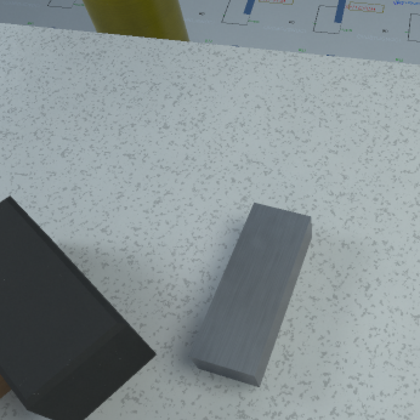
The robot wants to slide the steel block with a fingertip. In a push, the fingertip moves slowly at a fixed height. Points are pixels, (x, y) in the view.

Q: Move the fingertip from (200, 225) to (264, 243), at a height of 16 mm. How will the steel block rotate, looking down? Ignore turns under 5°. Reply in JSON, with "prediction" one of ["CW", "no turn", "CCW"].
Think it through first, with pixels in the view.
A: In the view, it goes mostly right.
The center of mass is at (256, 290).
The push's line passes above the center of mass.
Pushing right, above the center of mass, turns it clockwise.
Answer: {"prediction": "CW"}
